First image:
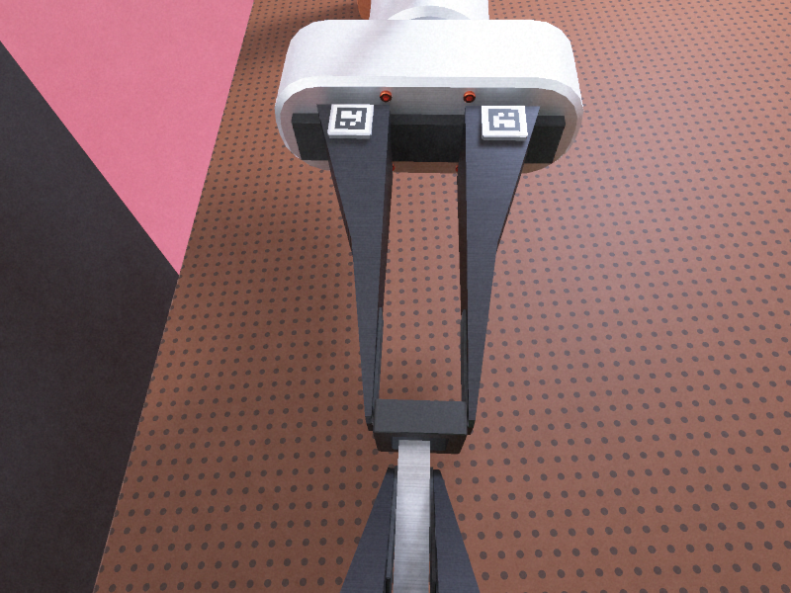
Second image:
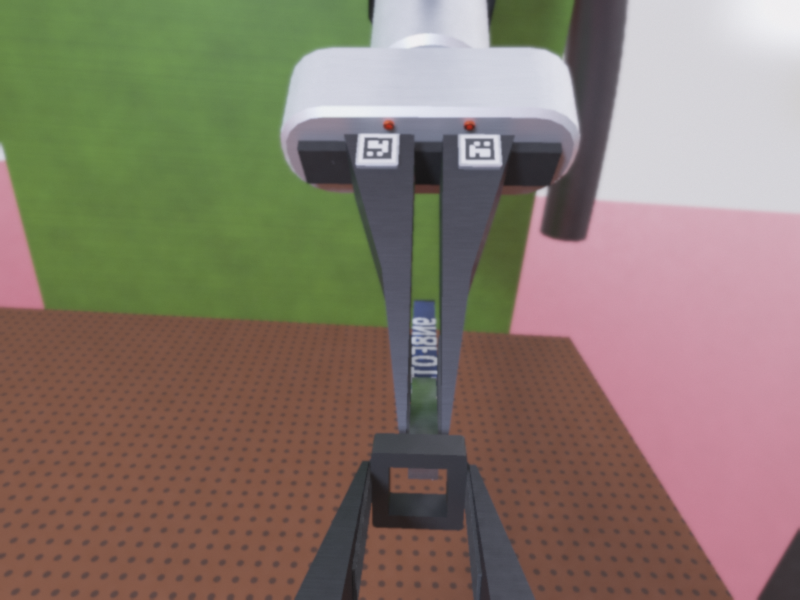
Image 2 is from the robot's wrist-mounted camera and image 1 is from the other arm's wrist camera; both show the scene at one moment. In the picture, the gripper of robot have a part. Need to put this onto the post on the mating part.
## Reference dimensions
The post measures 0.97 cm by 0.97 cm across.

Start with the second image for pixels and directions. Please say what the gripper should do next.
It's lined up and straight, so push it straight on.

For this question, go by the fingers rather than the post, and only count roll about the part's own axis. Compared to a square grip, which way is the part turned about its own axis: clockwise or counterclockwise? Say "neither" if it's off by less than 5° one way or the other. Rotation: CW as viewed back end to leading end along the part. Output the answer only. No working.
neither

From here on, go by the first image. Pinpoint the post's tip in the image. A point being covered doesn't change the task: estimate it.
(414, 443)

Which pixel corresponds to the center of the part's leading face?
(419, 443)

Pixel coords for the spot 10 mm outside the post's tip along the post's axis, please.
(415, 412)

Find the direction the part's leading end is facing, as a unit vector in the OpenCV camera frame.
[-0.04, 0.88, -0.47]

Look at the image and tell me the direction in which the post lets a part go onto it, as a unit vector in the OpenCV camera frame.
[-0.04, 0.88, -0.47]

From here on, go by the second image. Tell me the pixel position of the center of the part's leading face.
(418, 470)

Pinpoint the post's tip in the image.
(423, 467)

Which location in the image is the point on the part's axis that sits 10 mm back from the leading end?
(418, 492)

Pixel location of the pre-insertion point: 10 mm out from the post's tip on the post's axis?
(423, 488)

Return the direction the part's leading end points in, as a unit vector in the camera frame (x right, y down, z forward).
[0.04, -0.35, 0.93]

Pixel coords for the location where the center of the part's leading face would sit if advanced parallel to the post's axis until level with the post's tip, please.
(418, 470)

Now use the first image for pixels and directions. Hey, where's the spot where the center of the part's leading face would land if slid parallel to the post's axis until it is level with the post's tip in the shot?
(419, 444)
